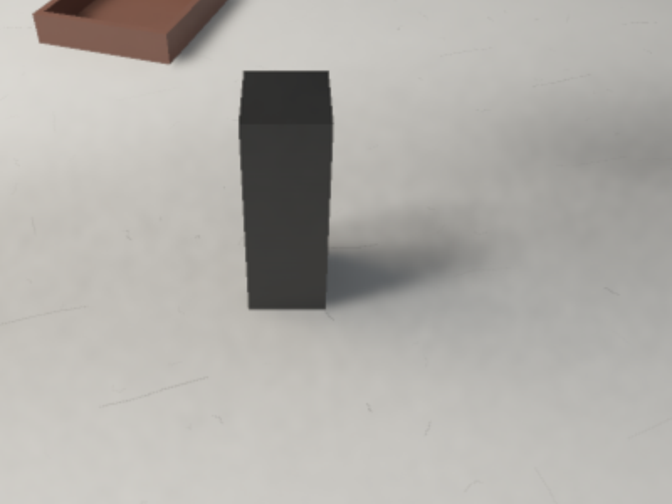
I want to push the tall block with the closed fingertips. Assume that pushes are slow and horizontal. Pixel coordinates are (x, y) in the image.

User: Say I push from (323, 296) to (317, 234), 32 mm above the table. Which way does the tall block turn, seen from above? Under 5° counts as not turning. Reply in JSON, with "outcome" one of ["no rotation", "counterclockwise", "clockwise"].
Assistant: {"outcome": "counterclockwise"}
